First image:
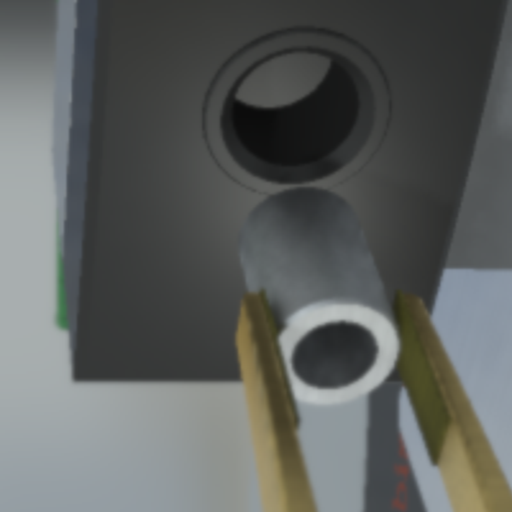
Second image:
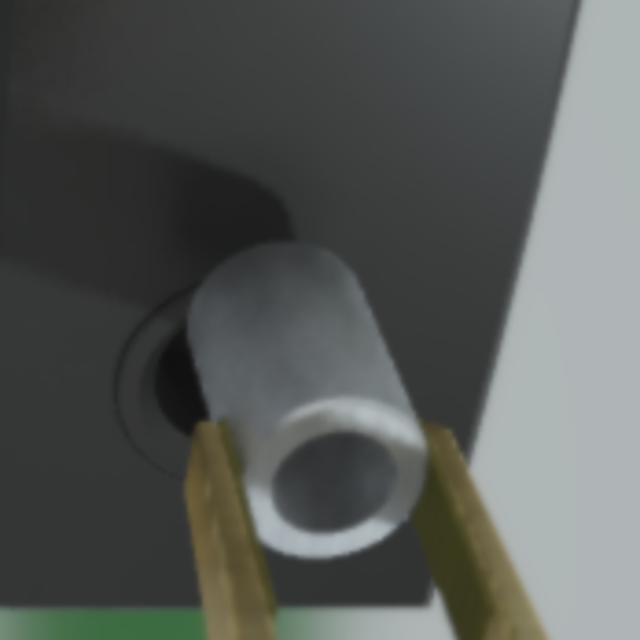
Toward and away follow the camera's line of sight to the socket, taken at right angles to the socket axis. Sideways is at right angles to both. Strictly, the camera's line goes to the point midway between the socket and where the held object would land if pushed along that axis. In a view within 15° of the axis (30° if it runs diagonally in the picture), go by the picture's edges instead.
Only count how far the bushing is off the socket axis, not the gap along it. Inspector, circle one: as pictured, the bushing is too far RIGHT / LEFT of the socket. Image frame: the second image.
Right
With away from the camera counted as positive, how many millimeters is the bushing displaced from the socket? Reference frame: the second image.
-13.5 mm
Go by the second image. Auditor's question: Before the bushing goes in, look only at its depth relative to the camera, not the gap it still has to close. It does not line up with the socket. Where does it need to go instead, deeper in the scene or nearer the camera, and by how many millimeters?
Deeper in the scene, 13.5 mm
